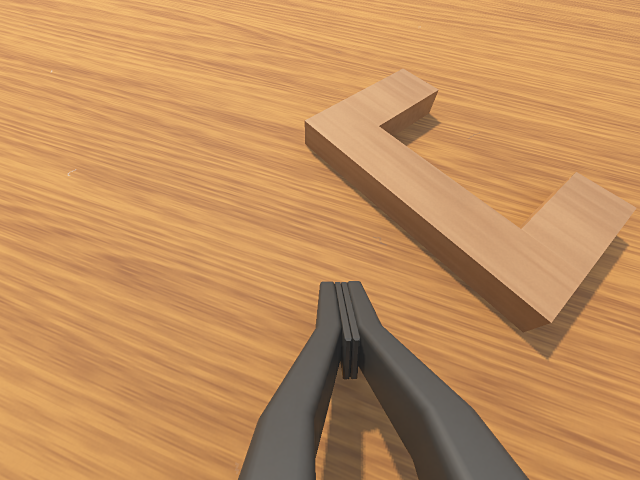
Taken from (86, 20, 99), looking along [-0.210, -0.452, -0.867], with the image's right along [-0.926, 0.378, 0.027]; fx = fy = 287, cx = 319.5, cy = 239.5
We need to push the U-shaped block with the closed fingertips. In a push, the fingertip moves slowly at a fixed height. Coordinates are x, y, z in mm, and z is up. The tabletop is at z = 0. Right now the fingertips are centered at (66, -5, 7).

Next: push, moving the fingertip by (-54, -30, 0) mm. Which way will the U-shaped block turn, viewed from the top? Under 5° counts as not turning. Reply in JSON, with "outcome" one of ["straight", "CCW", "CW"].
{"outcome": "straight"}
